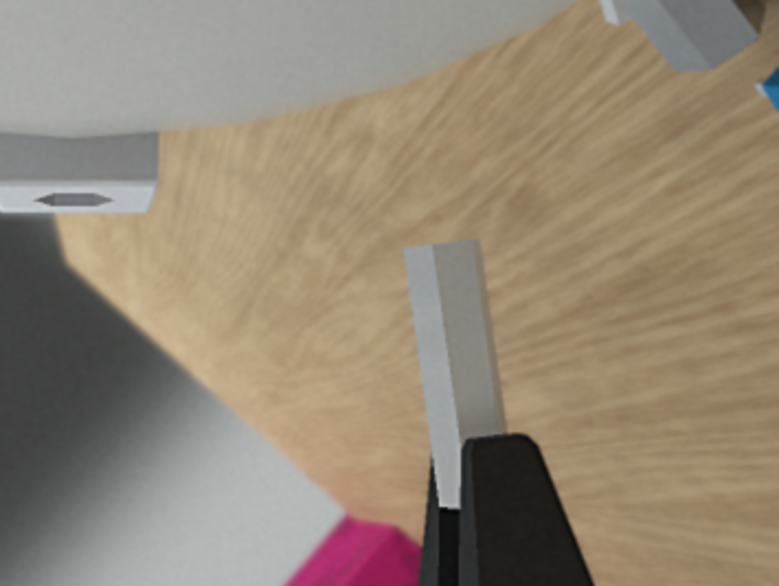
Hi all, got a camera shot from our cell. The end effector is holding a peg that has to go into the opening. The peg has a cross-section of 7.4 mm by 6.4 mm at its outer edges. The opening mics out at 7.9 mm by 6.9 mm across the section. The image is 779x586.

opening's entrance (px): (74, 200)
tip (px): (441, 243)
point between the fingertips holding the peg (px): (481, 431)
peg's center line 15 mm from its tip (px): (464, 400)
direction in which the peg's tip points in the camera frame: [-0.13, -0.99, 0.04]
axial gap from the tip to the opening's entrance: 4.4 mm
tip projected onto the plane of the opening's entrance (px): (439, 197)
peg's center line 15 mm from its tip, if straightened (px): (448, 402)
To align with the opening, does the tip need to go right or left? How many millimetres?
left, 34.7 mm
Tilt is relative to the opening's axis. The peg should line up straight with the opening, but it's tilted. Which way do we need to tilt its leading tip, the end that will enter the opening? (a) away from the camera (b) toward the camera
a
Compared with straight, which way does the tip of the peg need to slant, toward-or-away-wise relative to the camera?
Away from the camera
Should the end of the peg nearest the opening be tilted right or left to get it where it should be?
right
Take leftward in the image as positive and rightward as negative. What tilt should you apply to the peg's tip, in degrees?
-6°
